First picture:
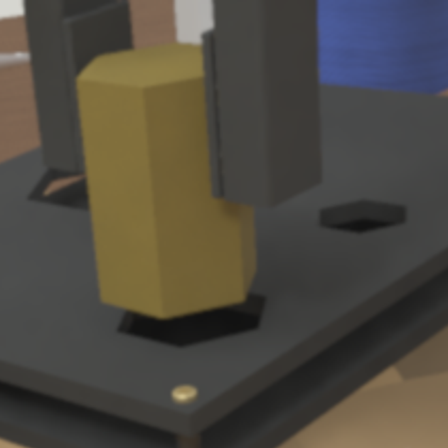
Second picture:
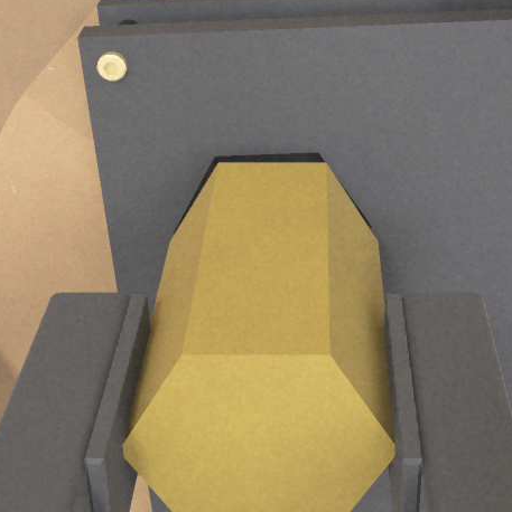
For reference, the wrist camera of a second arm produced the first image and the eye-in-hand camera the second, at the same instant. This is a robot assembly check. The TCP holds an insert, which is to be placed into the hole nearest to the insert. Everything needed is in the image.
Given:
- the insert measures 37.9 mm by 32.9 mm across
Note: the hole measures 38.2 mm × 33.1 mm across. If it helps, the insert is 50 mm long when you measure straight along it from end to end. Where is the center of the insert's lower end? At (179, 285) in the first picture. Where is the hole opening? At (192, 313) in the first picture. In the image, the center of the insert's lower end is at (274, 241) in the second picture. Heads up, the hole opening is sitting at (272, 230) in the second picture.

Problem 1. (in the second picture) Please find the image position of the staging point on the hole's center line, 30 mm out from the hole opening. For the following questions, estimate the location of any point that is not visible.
(264, 331)
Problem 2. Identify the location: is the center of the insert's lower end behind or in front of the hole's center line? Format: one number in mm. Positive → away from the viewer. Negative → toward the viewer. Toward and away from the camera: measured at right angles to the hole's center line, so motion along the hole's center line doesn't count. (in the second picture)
-2.8
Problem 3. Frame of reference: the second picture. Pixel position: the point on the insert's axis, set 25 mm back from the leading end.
(267, 330)
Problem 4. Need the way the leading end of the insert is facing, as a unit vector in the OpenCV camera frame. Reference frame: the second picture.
[0.00, -0.41, 0.91]
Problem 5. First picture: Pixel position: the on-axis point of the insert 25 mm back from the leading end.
(171, 179)
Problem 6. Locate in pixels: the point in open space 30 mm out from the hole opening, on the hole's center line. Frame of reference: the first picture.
(182, 189)
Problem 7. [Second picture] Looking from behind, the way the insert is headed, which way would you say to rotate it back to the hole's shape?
Counterclockwise.
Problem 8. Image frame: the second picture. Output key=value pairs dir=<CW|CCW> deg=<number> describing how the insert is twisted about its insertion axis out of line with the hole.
dir=CW deg=3
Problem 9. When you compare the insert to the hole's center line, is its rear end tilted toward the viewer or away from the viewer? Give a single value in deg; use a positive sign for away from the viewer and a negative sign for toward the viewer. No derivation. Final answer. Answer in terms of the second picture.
0
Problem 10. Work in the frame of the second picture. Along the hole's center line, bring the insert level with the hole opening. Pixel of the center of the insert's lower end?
(275, 217)
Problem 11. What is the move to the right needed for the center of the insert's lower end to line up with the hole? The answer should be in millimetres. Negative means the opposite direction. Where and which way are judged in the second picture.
-0.5
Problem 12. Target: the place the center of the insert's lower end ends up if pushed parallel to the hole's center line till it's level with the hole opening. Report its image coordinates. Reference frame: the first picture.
(182, 317)
